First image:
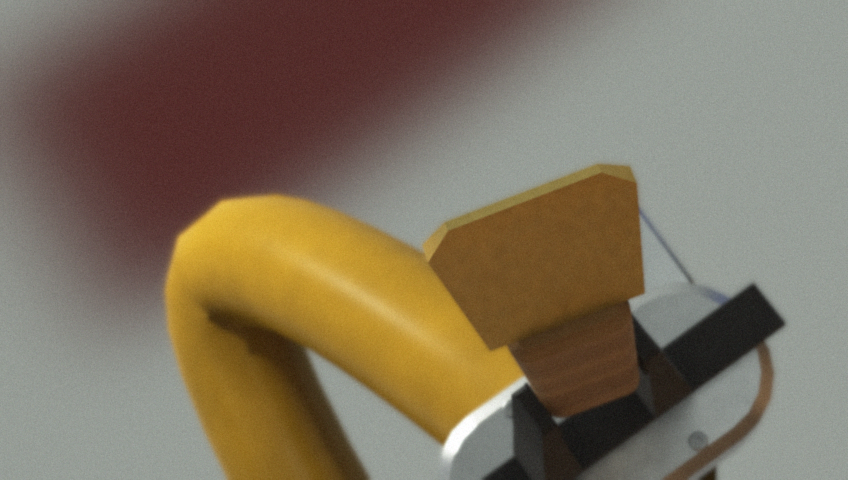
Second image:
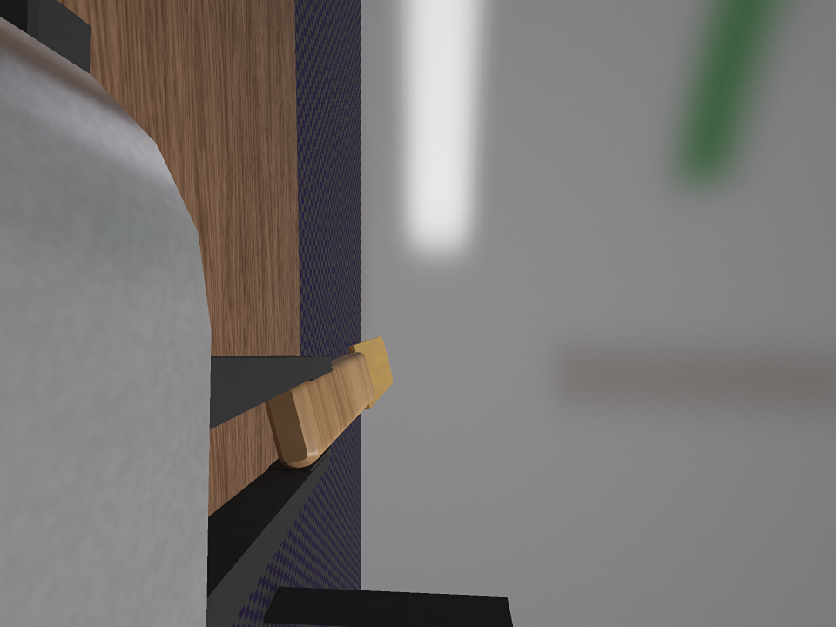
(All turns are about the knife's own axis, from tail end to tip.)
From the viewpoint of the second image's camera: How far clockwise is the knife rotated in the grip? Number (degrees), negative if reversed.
-16
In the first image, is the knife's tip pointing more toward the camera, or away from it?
toward
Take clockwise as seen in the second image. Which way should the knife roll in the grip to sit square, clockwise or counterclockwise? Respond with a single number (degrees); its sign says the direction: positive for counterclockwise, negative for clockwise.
-16
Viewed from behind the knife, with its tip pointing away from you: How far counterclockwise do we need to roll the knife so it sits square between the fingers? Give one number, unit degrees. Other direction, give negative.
-16
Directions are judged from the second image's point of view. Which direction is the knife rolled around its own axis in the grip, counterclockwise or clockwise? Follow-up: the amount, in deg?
counterclockwise, 16°
